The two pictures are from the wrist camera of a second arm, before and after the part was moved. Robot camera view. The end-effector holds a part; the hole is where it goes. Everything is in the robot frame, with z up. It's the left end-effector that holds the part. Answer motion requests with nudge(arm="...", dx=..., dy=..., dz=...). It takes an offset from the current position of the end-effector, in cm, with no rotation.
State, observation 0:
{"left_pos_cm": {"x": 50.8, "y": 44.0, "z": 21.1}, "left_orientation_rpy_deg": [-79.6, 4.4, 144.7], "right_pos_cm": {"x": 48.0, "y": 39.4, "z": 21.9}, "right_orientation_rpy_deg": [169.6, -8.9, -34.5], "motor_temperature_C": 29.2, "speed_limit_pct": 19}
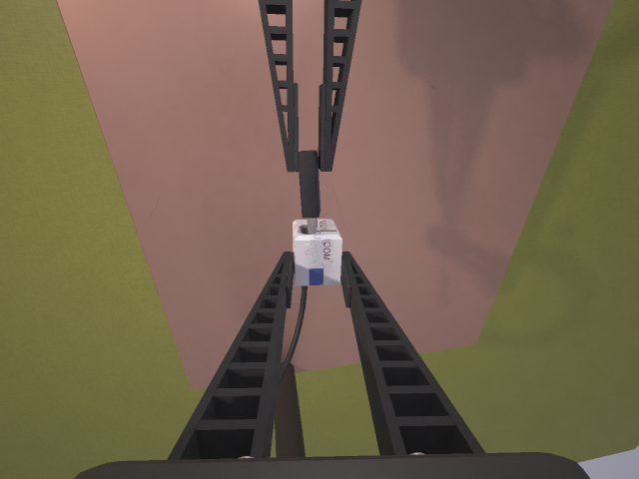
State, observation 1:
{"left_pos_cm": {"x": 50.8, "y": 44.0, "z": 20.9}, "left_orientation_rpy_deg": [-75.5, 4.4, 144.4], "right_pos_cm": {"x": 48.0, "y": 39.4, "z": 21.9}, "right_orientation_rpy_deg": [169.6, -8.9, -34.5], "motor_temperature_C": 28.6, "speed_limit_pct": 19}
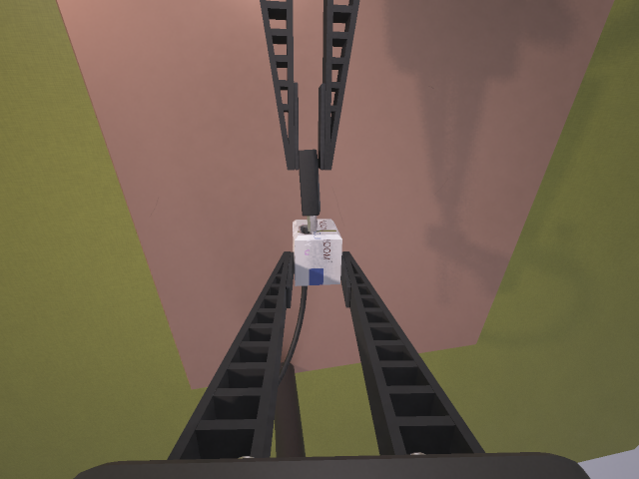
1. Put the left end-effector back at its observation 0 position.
nudge(arm="left", dx=0.0, dy=0.0, dz=0.2)
